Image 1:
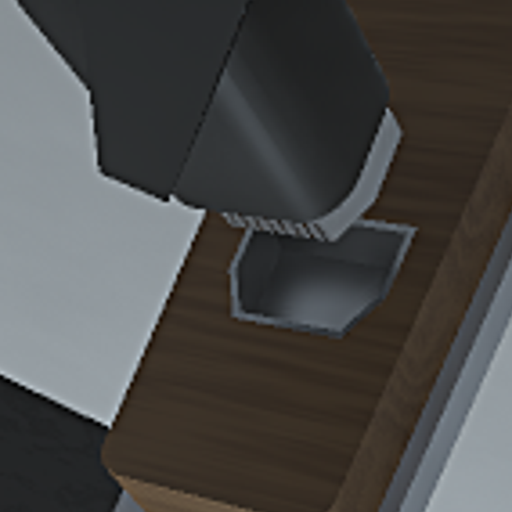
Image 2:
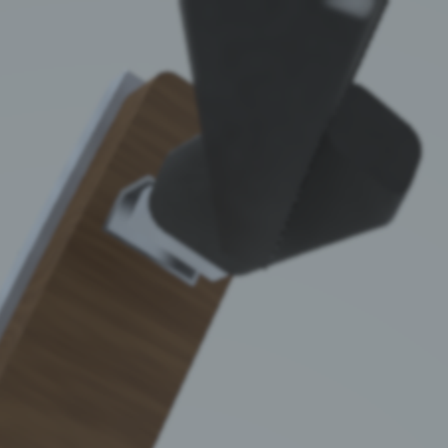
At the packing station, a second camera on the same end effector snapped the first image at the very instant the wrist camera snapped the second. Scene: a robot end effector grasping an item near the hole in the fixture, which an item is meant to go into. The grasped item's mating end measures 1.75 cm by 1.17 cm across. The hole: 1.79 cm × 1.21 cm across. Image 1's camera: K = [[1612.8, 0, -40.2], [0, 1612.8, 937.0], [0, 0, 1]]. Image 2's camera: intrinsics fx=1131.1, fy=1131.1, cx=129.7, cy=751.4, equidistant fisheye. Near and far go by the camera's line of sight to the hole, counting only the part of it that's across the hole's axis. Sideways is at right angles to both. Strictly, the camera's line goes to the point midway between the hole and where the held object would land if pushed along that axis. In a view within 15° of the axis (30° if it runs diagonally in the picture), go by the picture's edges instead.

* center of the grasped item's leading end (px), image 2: [182, 225]
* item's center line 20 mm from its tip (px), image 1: [233, 72]
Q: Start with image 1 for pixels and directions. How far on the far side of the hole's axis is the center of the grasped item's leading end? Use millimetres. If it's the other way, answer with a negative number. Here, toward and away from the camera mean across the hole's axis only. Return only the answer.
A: 2
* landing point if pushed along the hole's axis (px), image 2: [150, 239]
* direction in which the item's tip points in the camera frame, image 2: [-0.48, -0.14, 0.87]
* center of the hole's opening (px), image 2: [164, 226]
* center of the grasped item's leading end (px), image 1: [304, 180]
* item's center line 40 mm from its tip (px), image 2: [337, 154]
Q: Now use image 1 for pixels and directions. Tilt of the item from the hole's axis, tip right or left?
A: right
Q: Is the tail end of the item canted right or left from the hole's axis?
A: left
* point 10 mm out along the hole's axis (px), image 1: [286, 221]
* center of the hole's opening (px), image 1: [310, 271]
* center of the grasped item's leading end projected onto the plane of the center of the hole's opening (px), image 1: [333, 243]
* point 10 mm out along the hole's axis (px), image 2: [190, 214]
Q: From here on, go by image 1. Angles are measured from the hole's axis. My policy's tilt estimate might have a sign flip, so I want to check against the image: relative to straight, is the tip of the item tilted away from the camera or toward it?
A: The tip is tilted away from the camera.
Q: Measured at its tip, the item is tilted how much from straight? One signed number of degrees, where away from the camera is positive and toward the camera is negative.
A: +2°
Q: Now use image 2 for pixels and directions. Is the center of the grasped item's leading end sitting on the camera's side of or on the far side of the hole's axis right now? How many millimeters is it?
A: camera's side, 4 mm
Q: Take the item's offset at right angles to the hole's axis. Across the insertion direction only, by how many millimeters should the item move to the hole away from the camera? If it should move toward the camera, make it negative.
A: +4 mm
